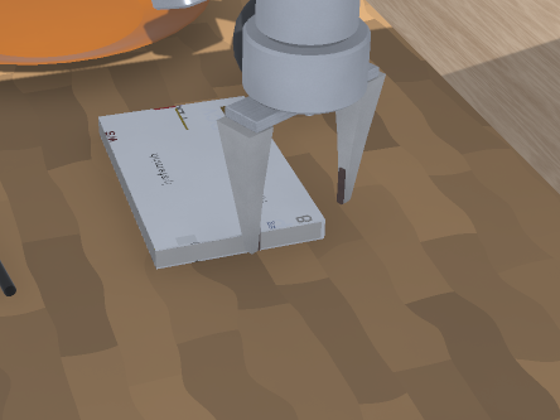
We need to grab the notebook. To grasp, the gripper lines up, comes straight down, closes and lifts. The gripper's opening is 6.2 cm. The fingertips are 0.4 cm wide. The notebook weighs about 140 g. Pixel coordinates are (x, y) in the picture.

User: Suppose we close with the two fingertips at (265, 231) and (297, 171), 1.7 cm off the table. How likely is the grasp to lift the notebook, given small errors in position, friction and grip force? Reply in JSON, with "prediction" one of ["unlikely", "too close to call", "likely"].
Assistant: {"prediction": "unlikely"}
